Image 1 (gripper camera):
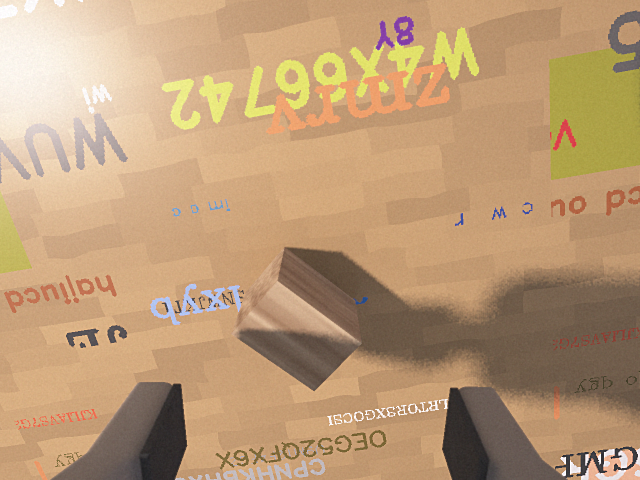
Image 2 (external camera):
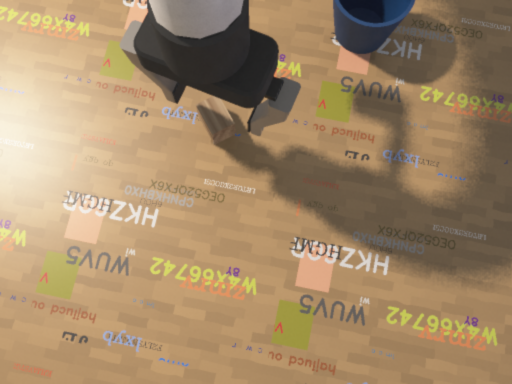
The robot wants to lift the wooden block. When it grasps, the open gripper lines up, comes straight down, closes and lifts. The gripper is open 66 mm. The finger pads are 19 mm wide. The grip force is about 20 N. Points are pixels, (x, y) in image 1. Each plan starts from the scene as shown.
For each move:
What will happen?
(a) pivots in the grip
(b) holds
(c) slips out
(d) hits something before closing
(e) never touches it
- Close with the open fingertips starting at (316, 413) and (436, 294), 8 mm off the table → e
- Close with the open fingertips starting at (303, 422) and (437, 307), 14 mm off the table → e
